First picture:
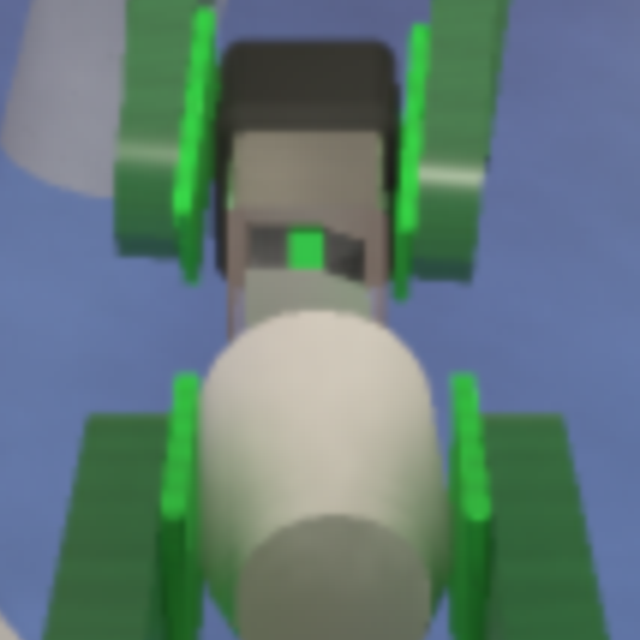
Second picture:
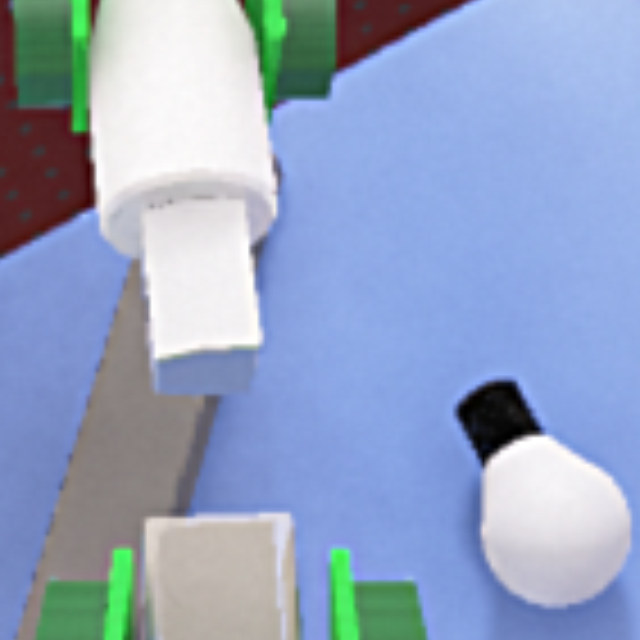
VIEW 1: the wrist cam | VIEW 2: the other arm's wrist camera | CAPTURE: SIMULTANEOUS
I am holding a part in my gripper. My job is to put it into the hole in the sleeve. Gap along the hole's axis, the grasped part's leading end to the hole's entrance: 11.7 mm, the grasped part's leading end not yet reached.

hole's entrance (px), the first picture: [306, 283]
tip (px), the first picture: [305, 329]
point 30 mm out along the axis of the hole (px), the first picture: [303, 509]
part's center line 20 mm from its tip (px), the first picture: [321, 487]
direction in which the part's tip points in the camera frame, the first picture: [-0.06, -0.32, 0.94]
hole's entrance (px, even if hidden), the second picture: [214, 542]
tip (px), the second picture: [206, 374]
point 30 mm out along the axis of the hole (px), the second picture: [192, 162]
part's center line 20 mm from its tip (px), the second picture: [179, 128]
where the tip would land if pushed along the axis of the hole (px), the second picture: [215, 531]
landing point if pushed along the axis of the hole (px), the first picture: [306, 251]
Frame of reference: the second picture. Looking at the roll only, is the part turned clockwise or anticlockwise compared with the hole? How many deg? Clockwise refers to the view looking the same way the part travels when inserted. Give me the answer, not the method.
0.0°
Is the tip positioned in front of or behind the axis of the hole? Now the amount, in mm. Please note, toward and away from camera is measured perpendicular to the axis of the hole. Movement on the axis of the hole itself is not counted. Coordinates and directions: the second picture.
2.2 mm in front
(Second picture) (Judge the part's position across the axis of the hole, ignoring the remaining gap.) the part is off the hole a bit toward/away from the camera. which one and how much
toward, 2.2 mm
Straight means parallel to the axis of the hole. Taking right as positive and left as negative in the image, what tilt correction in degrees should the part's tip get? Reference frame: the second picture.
-2.7°
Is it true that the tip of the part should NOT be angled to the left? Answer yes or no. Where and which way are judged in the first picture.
yes
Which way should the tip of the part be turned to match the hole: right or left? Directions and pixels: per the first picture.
Right
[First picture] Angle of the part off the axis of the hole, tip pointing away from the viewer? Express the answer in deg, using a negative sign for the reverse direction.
0.2
